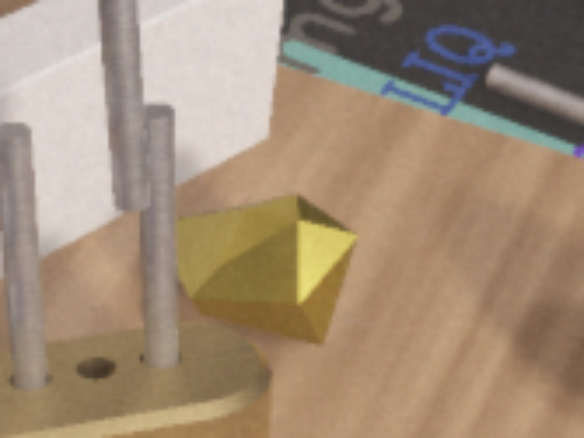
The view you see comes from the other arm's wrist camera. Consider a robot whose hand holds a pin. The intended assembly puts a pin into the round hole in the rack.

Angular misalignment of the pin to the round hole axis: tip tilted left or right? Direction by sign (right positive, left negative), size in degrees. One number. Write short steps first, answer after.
Tip at [132, 202]
20 mm back along its center line: [122, 66]
If it were straight, that would be at [128, 65]
The difference has a component of 6.1 px left
At about 7.61 px/mm, that's 6.1 / 7.61 = 0.8 mm
Its back end leans asin(0.8 / 20) = 2° that way, so its tip points right
Answer: 2

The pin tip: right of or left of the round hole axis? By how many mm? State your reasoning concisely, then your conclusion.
Tip at [132, 202], round hole at [95, 368]
Gap along the axis ≈ 28.0 mm
Pushed straight in, it lands at [137, 374]
Its miss has a component of 41.1 px right
Scale that way ≈ 6.77 px/mm
Offset = 41.1 / 6.77 = 6.1 mm
Answer: Right, 6.1 mm

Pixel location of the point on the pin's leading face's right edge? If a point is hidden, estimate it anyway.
[150, 201]

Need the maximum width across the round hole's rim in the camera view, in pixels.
41 px

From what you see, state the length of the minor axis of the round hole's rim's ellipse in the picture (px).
22 px

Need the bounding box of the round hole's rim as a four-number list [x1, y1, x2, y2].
[75, 357, 116, 379]

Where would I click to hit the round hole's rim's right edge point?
[116, 367]

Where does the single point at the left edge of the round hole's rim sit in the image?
[75, 369]

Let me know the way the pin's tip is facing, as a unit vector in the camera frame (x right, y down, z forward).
[0.06, 0.78, 0.62]

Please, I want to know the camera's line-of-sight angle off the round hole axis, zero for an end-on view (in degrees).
58 degrees
